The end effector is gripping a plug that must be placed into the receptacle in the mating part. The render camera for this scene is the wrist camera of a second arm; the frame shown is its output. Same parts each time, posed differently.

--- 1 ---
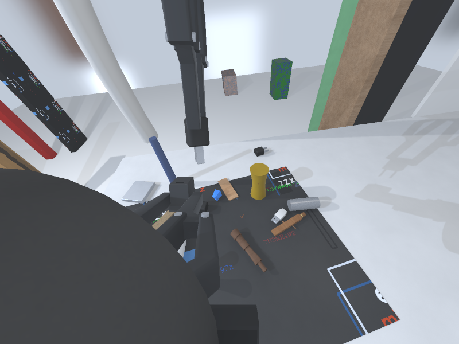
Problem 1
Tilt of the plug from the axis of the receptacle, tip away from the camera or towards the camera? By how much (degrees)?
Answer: Towards, 0.8°
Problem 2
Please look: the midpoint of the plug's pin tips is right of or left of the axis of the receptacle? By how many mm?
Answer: Right, 16.6 mm
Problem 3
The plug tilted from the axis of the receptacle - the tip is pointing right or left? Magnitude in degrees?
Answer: Right, 2.3°
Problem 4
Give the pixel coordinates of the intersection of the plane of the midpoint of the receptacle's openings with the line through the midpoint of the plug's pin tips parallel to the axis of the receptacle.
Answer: (200, 175)
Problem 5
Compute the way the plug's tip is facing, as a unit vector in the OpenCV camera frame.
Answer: [0.05, 0.97, 0.25]

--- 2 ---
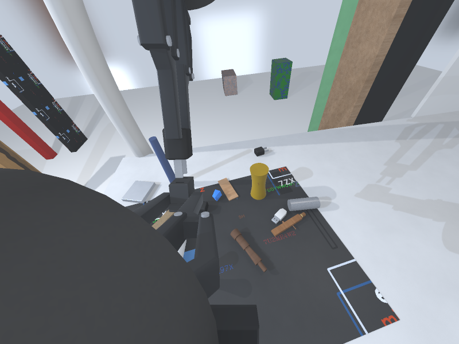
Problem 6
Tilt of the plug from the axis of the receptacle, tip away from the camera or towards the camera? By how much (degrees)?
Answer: 0.0°
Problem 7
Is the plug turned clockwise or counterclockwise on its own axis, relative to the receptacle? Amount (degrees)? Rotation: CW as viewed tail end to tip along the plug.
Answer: 0.0°
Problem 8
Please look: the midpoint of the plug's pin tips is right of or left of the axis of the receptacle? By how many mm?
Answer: 0.0 mm
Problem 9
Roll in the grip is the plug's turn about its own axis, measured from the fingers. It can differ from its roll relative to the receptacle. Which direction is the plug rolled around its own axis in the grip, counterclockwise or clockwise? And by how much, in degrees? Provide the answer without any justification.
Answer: 0.0°
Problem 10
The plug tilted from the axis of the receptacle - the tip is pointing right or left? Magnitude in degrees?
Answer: 0.0°
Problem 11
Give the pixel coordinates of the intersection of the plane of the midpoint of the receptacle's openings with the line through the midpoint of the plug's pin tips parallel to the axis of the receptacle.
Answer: (182, 180)
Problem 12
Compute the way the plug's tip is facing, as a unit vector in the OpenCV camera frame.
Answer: [0.01, 0.97, 0.25]

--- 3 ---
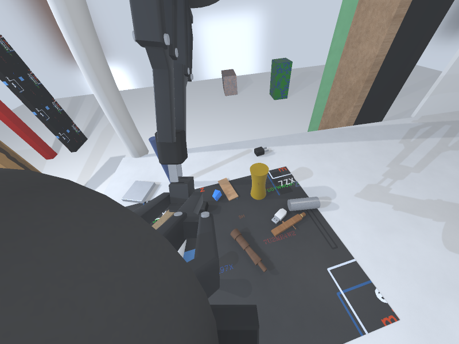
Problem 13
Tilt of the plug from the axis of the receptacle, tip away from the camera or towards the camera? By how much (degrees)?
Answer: Away, 4.8°
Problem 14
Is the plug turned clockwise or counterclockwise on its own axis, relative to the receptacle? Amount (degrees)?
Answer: Counterclockwise, 0.8°
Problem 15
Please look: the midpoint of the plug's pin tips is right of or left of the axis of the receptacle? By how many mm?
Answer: Left, 4.2 mm
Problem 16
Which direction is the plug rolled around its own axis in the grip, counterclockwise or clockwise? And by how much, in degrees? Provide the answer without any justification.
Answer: 0.0°
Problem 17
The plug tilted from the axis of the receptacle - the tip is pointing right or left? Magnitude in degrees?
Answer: Right, 1.2°
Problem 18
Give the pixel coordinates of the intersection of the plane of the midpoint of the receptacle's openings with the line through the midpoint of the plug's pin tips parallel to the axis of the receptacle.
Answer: (177, 181)
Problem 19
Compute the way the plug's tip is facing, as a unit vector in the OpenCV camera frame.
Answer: [0.00, 0.94, 0.33]

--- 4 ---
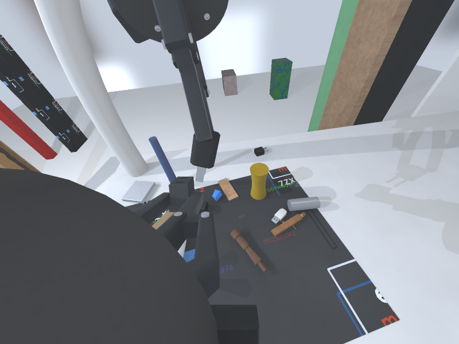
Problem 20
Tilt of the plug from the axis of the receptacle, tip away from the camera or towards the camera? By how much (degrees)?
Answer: Away, 17.9°
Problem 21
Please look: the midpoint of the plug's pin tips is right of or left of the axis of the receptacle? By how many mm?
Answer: Right, 15.5 mm
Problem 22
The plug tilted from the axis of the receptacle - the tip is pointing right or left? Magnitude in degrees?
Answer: Left, 9.9°
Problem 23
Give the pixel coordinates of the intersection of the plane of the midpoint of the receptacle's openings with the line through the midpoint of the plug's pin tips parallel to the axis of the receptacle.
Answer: (200, 180)
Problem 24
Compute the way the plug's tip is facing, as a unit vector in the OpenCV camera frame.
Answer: [-0.24, 0.85, 0.48]

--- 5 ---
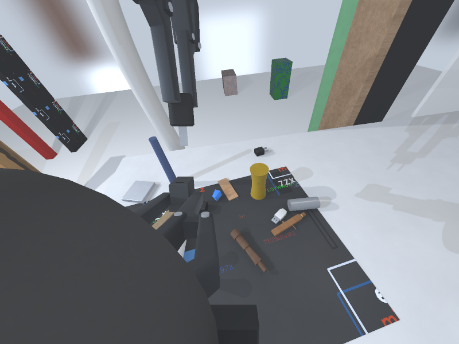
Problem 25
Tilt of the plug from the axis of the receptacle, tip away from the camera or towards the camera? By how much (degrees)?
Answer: 0.0°
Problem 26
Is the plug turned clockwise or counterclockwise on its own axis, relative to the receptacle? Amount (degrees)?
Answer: Counterclockwise, 14.1°
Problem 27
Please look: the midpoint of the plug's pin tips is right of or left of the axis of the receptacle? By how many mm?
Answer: Right, 4.3 mm
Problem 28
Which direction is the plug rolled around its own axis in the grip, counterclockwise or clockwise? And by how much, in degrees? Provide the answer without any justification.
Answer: Counterclockwise, 25.3°
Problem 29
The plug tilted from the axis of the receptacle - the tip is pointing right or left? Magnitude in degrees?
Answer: 0.0°
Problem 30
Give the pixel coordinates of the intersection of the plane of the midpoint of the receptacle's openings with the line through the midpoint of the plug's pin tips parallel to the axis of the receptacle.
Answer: (187, 178)
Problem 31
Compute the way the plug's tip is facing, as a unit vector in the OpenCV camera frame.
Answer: [0.01, 0.97, 0.25]

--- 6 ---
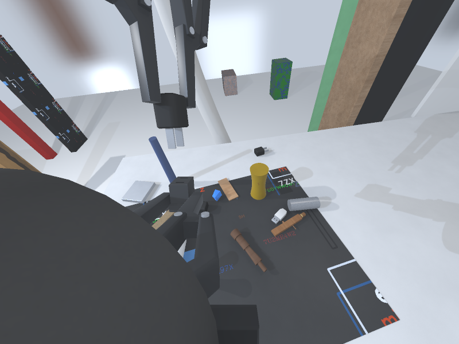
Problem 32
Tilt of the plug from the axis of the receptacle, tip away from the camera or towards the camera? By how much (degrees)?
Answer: Away, 1.5°
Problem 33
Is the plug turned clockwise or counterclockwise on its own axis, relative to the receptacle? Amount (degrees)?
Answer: Clockwise, 13.8°
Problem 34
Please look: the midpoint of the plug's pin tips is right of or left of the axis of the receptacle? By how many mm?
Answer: Left, 1.8 mm
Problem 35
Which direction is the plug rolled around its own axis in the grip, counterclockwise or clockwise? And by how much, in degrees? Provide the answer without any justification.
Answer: Counterclockwise, 19.8°
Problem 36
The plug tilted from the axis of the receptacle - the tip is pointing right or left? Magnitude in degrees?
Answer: Right, 2.5°
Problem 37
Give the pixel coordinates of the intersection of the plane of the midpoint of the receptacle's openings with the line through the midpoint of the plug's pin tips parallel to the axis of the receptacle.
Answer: (179, 180)
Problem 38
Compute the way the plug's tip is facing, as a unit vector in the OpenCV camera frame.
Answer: [0.04, 0.96, 0.29]
